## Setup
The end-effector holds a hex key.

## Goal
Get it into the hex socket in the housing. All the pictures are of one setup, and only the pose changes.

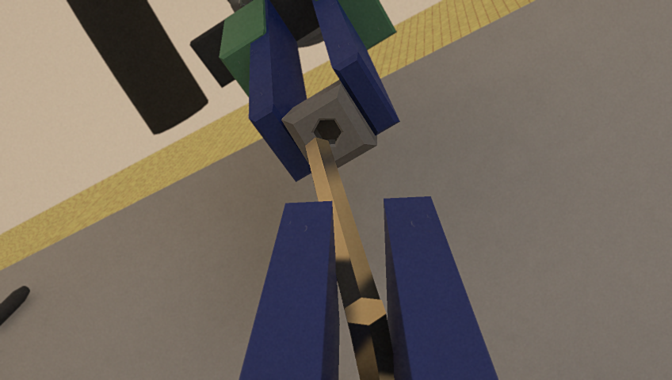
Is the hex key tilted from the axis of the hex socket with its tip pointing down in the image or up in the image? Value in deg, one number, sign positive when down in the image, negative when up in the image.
-12
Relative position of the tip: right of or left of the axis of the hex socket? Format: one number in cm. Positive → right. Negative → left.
-0.1
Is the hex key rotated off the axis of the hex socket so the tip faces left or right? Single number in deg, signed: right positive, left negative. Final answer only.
-11
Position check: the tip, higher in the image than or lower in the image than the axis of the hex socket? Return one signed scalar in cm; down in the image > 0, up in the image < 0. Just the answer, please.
+0.2
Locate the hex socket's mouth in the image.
(327, 132)
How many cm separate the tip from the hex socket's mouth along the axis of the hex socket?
Hard to tell from nearly end-on: probably 0.4 to 2 cm. A side view would help.

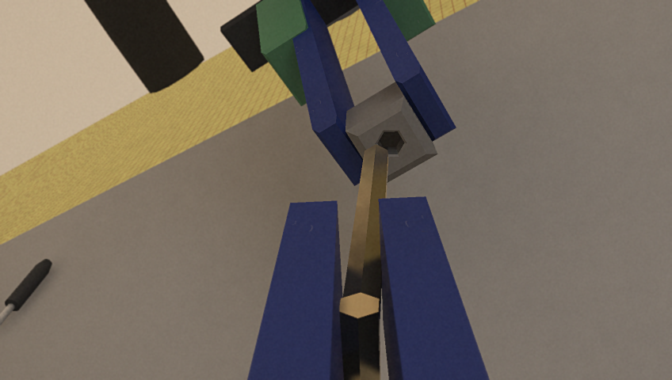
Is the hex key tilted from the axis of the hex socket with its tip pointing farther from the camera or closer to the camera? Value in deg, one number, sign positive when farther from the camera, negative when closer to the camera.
-4
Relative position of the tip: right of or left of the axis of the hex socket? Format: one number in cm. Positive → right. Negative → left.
-0.4
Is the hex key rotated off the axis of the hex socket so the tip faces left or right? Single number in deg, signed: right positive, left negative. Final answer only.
+4
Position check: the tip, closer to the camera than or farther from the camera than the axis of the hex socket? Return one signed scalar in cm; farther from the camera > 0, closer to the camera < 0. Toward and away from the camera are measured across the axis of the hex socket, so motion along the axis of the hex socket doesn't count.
-0.2
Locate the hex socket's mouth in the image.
(391, 143)
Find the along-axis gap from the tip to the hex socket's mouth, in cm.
1.4 cm

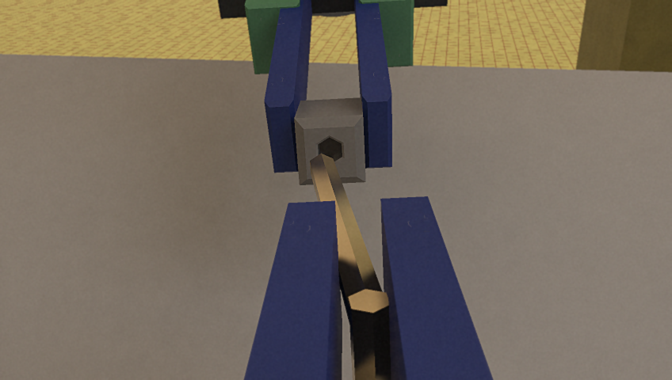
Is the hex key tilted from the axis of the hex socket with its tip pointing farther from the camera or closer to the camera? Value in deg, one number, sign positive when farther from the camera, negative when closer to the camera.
-2
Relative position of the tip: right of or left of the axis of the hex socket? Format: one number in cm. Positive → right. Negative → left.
-0.2
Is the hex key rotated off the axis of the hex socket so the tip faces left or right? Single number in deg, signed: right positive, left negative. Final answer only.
-8
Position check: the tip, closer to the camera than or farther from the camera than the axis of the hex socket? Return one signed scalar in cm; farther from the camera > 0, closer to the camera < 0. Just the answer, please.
0.0
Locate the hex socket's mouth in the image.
(330, 151)
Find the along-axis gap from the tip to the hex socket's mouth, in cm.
1.1 cm

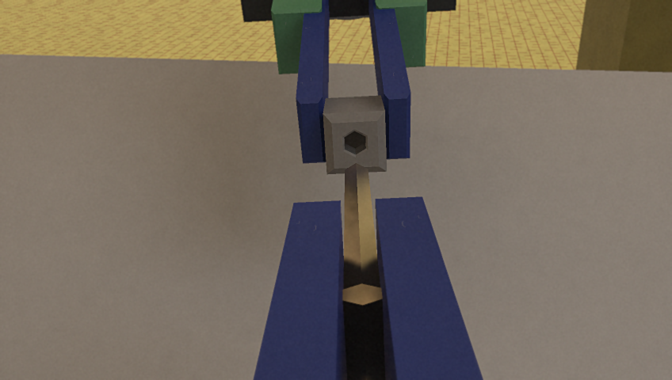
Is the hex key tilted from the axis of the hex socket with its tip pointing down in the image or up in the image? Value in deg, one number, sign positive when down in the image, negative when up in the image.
0
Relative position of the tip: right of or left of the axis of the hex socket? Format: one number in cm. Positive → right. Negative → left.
0.0
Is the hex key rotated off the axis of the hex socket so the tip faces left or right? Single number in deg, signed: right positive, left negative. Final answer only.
0
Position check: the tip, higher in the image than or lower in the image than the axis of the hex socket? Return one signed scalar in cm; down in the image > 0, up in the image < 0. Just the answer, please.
0.0
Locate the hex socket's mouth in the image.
(355, 143)
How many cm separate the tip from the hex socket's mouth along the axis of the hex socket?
Hard to tell from nearly end-on: probably 2.1 to 4 cm. A side view would help.

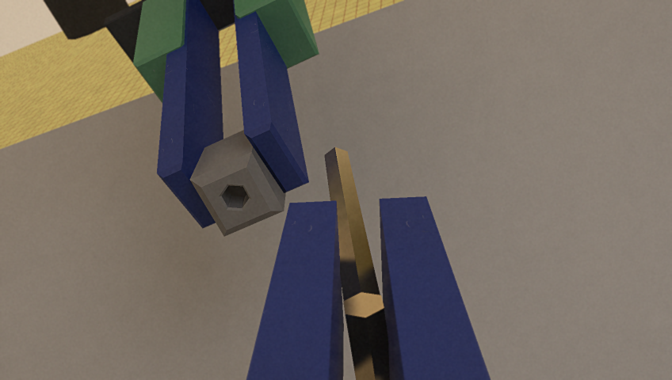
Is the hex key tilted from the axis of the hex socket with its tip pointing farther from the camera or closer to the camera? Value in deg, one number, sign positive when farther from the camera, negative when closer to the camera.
0
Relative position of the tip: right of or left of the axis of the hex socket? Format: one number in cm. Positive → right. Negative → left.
+2.2
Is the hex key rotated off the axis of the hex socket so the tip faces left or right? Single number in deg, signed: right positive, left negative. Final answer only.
-2
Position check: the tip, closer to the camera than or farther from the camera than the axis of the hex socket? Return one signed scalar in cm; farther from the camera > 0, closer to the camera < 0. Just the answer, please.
-1.5
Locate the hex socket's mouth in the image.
(235, 197)
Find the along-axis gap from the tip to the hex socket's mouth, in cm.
0.5 cm

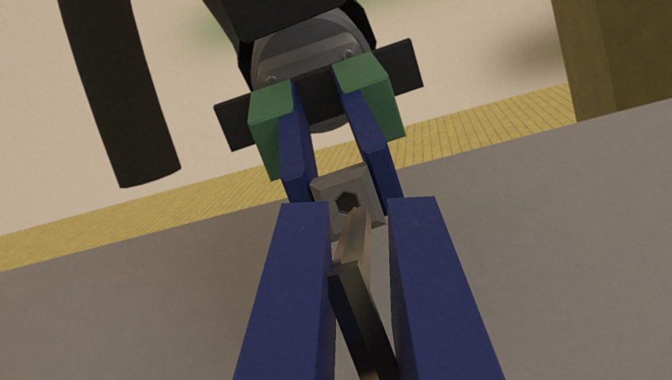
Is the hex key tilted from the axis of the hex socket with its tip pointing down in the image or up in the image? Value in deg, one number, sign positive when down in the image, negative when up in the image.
-1
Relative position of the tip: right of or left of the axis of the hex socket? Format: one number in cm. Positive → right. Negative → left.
+0.2
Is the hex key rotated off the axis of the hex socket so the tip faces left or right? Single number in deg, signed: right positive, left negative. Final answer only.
+3
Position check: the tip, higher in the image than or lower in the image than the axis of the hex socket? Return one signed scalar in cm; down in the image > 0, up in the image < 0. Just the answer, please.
+0.1
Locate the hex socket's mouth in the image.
(347, 203)
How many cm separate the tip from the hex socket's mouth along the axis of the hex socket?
Hard to tell from nearly end-on: probably 1.9 to 3.7 cm. A side view would help.

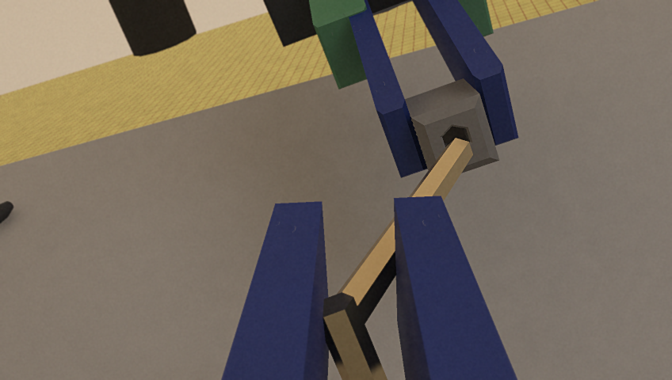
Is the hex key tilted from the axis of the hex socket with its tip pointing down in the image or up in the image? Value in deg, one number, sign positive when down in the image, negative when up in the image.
-9
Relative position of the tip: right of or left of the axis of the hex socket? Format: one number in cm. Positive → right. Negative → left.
-0.1
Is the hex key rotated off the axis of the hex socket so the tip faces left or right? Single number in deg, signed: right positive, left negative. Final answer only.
+24
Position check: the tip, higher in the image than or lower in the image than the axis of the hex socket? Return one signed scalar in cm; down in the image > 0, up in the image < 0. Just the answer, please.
-0.1
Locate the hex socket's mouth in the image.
(456, 139)
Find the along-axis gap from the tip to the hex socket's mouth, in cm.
1.1 cm

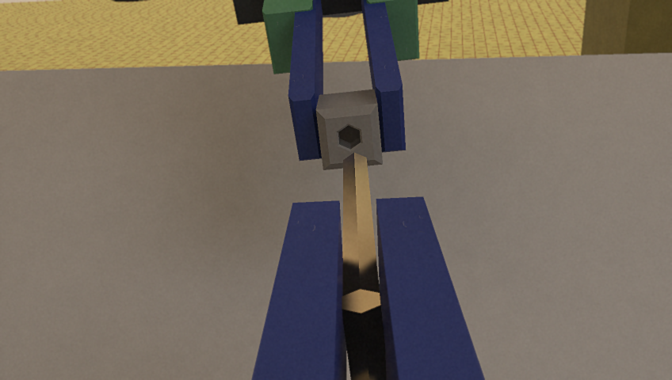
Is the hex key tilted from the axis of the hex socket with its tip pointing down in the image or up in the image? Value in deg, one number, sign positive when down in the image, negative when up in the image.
-3
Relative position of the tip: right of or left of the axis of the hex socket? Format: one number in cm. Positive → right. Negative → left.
+0.1
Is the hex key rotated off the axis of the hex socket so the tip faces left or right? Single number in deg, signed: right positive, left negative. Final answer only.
0
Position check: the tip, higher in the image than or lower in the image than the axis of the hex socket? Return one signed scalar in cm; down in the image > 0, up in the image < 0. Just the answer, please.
-0.1
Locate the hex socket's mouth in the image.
(349, 137)
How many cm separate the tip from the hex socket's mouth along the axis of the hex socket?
Hard to tell from nearly end-on: probably 2.2 to 4.1 cm. A side view would help.
